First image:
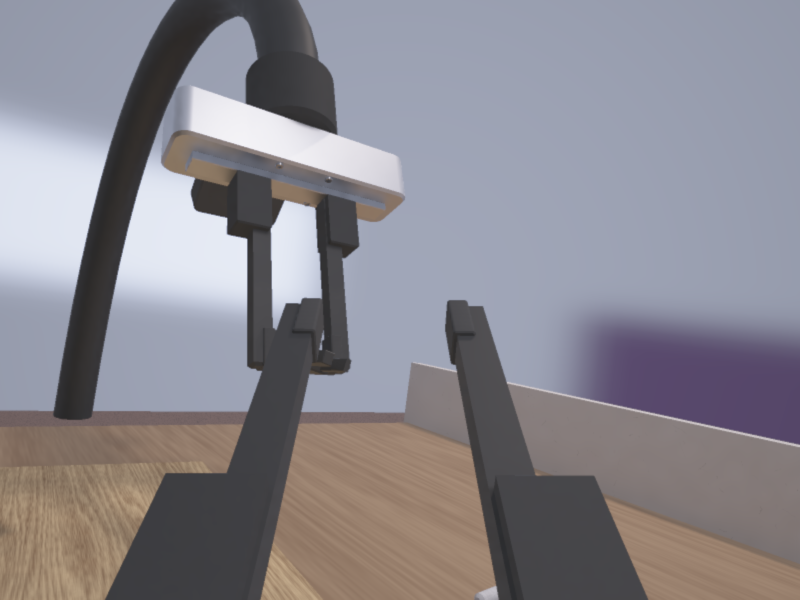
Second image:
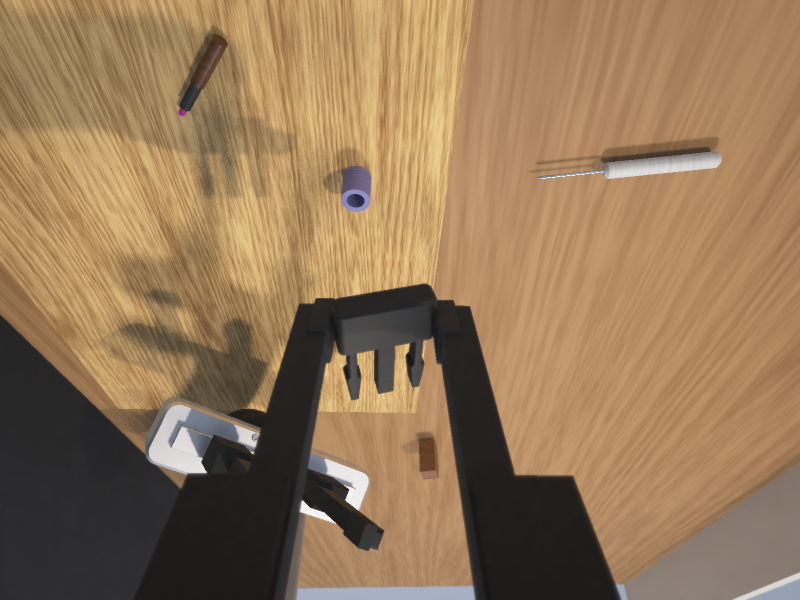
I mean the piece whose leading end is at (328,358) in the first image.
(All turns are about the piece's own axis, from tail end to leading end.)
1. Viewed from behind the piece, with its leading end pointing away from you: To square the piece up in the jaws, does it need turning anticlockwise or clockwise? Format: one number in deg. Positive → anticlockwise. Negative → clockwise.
-15

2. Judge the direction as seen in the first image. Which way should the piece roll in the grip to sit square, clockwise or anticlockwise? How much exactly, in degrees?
15° anticlockwise

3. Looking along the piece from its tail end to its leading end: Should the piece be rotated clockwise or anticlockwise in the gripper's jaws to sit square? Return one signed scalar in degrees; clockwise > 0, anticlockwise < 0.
+15
